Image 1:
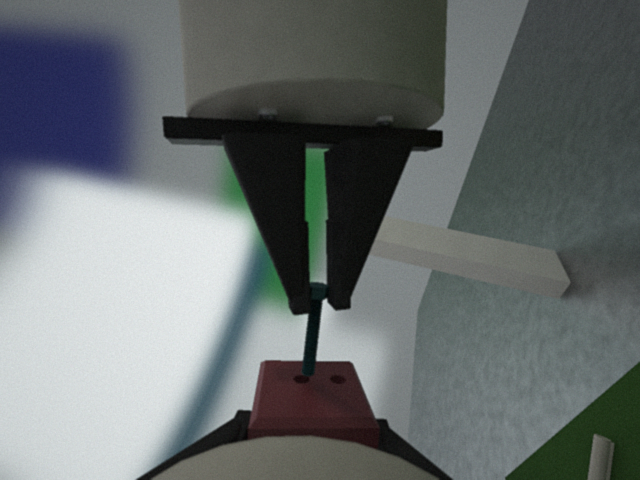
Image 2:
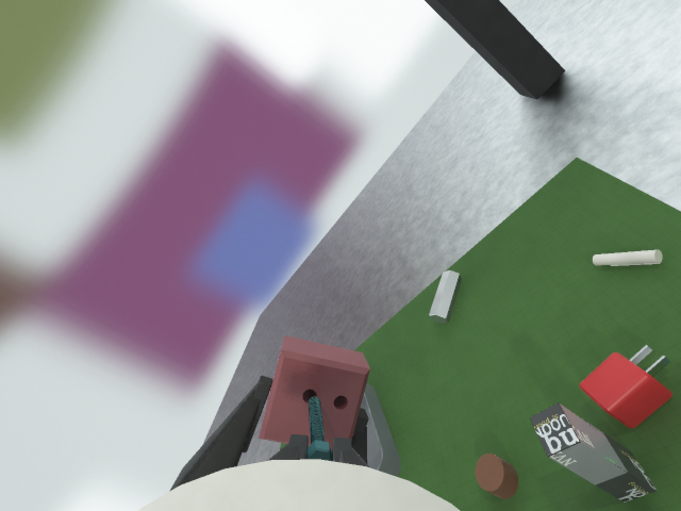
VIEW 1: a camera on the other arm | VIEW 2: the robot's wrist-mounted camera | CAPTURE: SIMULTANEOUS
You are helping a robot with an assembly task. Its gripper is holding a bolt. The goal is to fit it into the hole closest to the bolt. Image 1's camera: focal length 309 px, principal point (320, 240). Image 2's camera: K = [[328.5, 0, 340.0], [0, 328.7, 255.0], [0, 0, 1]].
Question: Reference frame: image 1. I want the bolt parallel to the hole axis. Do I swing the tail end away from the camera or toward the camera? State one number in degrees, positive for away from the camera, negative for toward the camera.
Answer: 3
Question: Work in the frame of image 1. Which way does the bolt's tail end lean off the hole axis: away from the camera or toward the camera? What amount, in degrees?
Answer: toward, 3 degrees
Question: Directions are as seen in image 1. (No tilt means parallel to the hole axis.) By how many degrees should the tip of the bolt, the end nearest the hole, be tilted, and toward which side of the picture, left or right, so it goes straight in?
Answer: 3° to the right
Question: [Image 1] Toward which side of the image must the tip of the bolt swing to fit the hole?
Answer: Right
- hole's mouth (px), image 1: (301, 379)
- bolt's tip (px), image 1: (307, 372)
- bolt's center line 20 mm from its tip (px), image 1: (313, 321)
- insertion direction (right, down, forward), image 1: [-0.07, 0.99, 0.10]
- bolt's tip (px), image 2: (314, 401)
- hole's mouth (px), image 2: (309, 396)
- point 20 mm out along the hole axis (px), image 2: (309, 423)
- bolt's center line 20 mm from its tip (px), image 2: (317, 433)
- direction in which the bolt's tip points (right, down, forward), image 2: [-0.13, -0.11, 0.99]
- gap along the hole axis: 2.7 mm
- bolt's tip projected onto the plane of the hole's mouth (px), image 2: (314, 398)
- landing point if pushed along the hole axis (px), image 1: (307, 380)
